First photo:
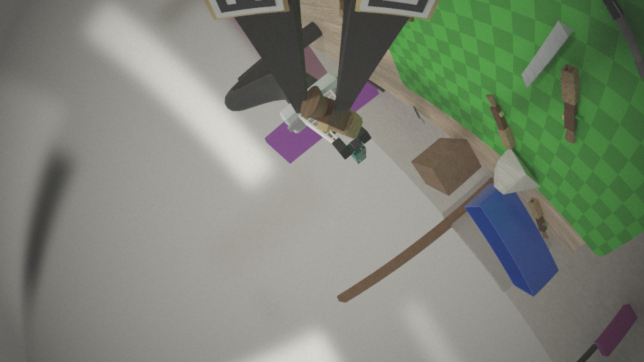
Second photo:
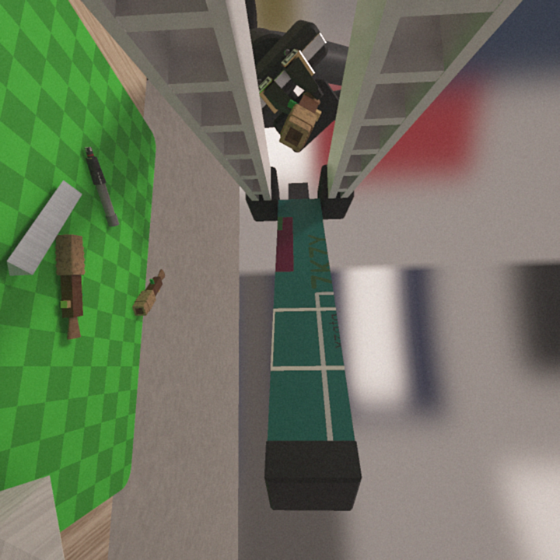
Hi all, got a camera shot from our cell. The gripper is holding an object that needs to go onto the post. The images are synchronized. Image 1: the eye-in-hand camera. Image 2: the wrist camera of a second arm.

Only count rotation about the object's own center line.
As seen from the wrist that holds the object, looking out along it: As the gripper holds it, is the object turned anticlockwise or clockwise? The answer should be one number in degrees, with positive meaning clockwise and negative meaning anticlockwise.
23
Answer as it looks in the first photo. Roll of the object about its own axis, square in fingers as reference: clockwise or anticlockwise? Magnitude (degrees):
Clockwise, 23°
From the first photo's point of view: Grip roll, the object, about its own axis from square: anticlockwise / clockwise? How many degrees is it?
Clockwise, 23°
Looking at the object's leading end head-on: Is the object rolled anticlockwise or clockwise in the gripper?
Anticlockwise
